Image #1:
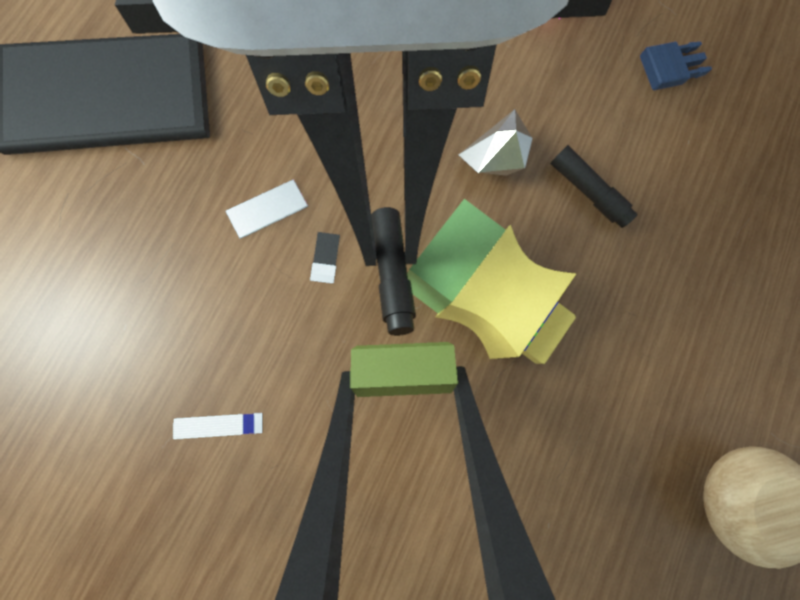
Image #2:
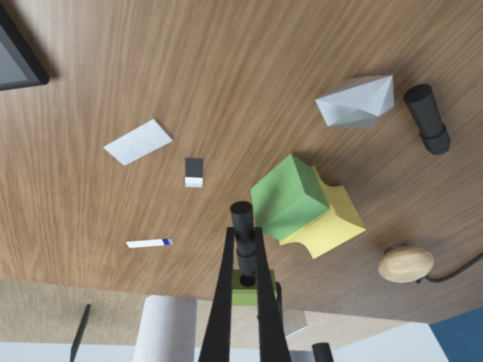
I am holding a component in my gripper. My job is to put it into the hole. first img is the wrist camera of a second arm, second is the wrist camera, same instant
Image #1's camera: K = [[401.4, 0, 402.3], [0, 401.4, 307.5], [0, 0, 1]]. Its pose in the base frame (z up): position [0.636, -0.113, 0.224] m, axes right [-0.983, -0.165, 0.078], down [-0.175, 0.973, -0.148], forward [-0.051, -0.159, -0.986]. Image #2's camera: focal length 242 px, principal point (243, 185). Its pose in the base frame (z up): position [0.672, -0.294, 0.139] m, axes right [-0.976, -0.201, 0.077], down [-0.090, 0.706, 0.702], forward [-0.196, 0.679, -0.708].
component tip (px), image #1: (401, 331)
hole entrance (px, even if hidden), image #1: (399, 349)
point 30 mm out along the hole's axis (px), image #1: (396, 282)
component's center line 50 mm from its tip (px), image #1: (387, 230)
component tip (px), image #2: (249, 270)
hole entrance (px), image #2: (247, 279)
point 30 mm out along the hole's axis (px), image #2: (247, 251)
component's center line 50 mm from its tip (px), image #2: (242, 217)
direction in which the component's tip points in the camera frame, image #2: [0.10, 0.85, 0.51]
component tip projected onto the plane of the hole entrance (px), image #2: (249, 277)
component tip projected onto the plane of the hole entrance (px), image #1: (402, 350)
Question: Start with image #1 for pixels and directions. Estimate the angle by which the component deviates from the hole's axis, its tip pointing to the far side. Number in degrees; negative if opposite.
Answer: -1
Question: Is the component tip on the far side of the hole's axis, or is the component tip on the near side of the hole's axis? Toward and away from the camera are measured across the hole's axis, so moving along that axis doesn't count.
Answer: far side
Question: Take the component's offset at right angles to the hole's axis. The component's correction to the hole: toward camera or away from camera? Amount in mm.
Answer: Toward camera, 1.8 mm.
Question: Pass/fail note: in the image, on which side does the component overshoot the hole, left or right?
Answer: Right
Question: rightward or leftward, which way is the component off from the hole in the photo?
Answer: rightward
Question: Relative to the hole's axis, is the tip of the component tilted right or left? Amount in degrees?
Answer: right, 5°
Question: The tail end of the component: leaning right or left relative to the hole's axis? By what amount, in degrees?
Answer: left, 5°
